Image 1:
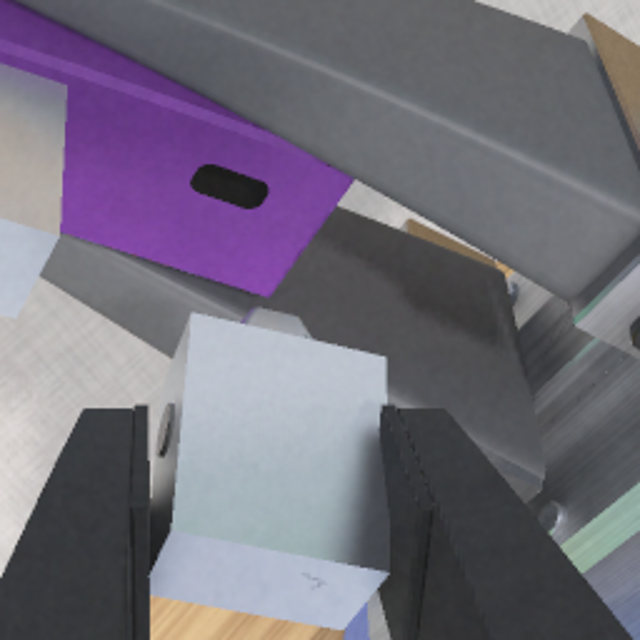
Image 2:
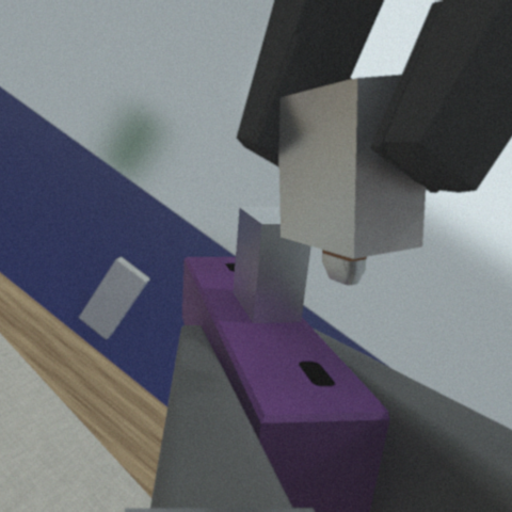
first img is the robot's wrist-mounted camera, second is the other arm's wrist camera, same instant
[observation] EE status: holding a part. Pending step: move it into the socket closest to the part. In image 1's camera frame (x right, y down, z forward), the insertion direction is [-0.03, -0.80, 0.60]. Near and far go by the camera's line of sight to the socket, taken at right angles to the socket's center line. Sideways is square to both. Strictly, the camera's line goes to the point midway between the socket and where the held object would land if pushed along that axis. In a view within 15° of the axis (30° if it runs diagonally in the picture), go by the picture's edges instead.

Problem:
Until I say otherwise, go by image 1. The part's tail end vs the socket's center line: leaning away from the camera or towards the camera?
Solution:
away
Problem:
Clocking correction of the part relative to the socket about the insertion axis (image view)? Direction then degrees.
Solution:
CW 11.0 deg
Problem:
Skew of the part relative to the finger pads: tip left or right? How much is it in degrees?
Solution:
right, 5.0 degrees
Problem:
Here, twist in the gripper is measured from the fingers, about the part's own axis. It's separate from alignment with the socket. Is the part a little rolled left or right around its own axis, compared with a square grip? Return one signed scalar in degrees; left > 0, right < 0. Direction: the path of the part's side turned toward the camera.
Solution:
-13.5
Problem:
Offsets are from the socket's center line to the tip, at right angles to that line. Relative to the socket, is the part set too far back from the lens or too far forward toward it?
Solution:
Too far back from the lens, 1 mm.
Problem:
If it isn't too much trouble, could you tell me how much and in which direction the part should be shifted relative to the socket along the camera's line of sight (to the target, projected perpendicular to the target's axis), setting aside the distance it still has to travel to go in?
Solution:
1 mm toward the camera
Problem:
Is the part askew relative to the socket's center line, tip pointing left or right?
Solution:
right
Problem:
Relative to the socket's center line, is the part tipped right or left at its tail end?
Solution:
left
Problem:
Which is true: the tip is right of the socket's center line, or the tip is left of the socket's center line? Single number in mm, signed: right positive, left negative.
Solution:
3
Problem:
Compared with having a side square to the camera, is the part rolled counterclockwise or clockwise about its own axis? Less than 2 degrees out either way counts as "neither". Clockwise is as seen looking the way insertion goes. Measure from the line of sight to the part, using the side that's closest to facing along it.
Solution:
clockwise
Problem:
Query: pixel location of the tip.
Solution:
[274, 319]
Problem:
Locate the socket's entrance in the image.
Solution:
[230, 186]
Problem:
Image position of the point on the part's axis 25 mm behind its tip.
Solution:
[264, 539]
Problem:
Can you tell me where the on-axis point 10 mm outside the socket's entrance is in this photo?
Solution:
[236, 249]
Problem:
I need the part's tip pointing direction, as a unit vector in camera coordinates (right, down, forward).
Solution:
[0.08, -0.83, 0.55]
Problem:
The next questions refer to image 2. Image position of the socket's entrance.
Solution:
[316, 373]
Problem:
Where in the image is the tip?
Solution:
[343, 280]
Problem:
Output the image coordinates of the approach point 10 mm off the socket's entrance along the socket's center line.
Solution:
[323, 323]
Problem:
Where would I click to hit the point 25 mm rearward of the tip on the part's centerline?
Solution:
[345, 118]
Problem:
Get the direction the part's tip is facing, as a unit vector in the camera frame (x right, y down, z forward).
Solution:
[0.10, 0.96, 0.25]
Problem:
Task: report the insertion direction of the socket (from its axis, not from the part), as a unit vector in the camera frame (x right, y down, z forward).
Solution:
[0.00, 0.95, 0.32]
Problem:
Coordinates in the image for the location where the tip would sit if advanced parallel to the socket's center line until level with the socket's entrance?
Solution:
[326, 383]
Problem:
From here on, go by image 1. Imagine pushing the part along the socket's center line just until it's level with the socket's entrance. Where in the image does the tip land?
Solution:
[258, 192]
